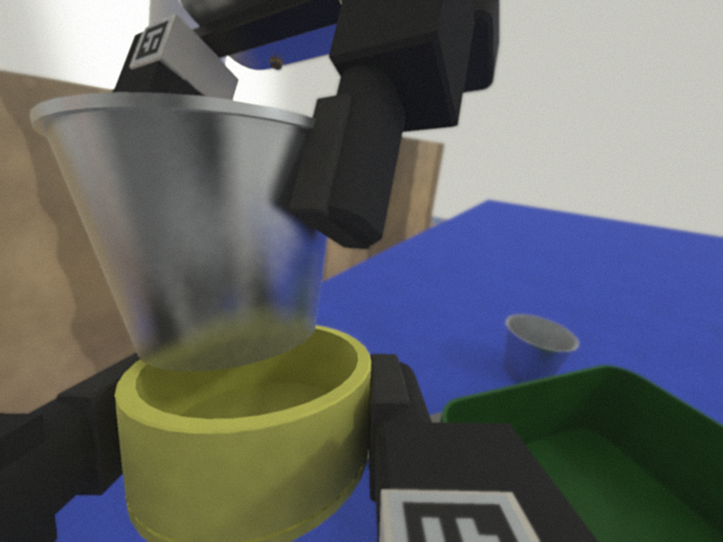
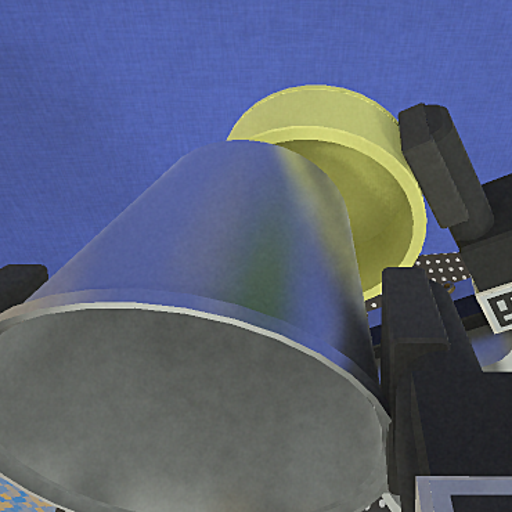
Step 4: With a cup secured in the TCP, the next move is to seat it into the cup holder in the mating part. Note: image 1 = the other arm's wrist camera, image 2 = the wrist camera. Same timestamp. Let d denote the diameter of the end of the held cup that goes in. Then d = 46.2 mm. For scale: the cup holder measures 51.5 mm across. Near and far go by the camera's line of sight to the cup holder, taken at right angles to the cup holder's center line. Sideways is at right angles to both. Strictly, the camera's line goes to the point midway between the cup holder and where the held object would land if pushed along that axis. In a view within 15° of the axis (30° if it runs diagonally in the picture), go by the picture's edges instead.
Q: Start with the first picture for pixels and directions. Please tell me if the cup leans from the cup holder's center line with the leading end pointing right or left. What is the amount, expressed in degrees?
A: Right, 3°
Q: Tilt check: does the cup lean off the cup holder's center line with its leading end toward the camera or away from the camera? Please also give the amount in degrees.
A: Away, 2°
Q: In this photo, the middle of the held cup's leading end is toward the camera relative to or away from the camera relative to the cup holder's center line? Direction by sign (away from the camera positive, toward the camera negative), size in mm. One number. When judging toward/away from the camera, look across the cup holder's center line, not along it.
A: 13.3
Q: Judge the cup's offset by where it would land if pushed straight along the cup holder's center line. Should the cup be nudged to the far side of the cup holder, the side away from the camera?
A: No
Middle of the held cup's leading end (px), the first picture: (235, 330)
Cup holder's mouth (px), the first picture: (258, 357)
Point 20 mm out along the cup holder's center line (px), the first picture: (256, 280)
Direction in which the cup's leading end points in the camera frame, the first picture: [0.02, 0.98, 0.19]
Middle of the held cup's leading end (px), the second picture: (254, 220)
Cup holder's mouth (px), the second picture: (312, 228)
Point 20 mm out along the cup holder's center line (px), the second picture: (302, 287)
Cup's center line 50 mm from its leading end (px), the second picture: (183, 437)
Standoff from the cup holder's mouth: 3.2 mm
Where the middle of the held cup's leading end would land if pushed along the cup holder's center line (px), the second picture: (256, 212)
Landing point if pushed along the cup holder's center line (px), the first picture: (235, 341)
